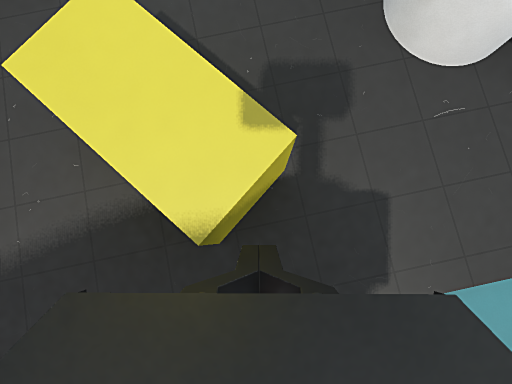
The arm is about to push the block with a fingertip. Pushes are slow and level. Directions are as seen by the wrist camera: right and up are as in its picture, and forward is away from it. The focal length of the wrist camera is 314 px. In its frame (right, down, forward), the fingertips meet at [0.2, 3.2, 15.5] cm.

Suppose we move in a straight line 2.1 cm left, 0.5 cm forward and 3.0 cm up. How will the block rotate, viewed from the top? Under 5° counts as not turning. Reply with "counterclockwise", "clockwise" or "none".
none
